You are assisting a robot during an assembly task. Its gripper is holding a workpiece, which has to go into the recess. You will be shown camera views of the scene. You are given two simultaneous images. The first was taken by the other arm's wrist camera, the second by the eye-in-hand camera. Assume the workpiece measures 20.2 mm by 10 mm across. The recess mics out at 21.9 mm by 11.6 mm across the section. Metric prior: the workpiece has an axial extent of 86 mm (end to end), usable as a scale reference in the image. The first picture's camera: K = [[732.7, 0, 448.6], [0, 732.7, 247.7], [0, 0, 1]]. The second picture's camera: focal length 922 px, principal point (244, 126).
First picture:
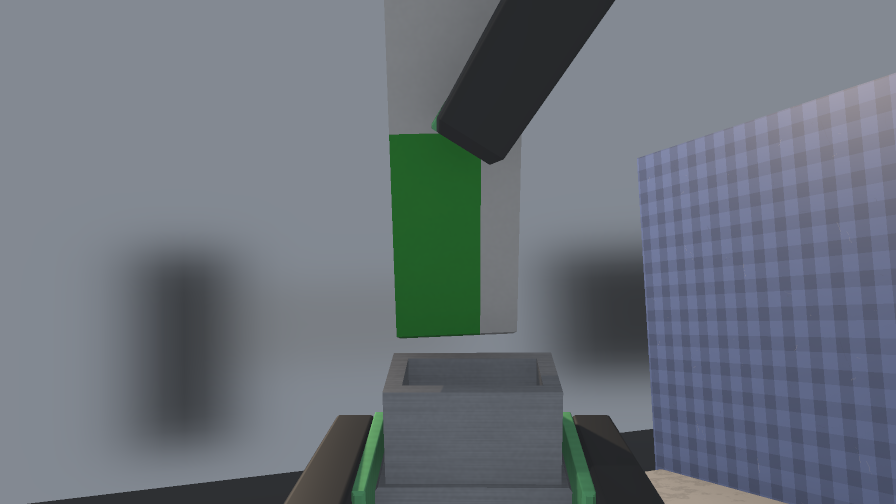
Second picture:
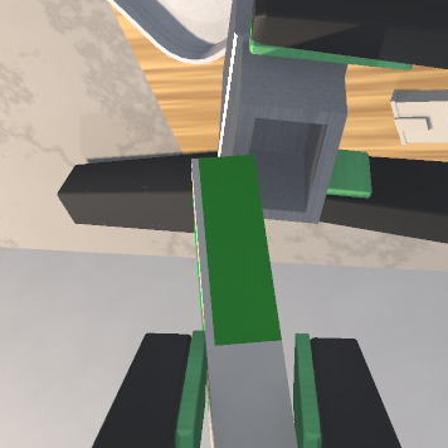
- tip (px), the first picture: (454, 324)
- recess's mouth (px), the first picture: (472, 371)
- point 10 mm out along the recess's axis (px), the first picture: (471, 312)
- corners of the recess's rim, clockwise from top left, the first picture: (408, 358), (536, 358), (543, 385), (401, 385)
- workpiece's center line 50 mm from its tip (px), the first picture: (452, 24)
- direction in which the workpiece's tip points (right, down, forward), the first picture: [0.01, 0.94, 0.33]
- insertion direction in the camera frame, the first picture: [0.01, 0.98, 0.21]
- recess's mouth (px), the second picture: (281, 167)
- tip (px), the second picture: (223, 195)
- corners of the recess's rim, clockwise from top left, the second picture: (255, 117), (327, 124), (305, 212), (240, 206)
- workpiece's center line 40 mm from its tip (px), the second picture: (247, 419)
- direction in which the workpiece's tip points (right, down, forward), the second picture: [-0.10, -0.70, 0.70]
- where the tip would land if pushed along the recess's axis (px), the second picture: (224, 174)
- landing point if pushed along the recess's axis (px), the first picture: (454, 351)

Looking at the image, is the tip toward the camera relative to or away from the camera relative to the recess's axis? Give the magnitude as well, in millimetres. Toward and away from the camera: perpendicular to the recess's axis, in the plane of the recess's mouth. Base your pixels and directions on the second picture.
away, 2 mm

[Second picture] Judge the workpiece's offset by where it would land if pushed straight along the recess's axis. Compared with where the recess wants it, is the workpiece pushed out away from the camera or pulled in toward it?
Pushed out

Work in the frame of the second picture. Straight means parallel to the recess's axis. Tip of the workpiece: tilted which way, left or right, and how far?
7° to the left

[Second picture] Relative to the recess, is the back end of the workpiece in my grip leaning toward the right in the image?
Yes

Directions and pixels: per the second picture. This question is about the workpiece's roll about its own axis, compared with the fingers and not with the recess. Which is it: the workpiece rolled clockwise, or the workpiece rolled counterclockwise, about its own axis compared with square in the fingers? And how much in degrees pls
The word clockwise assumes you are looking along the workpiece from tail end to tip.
0°

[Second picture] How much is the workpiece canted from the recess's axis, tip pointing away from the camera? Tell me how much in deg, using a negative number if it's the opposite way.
0

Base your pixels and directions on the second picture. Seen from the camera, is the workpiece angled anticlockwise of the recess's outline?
Yes

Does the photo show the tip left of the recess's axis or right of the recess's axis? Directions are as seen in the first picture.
left

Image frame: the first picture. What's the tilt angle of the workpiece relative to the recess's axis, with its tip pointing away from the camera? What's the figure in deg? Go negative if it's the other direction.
7

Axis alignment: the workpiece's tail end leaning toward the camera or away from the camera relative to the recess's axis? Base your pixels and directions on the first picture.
toward
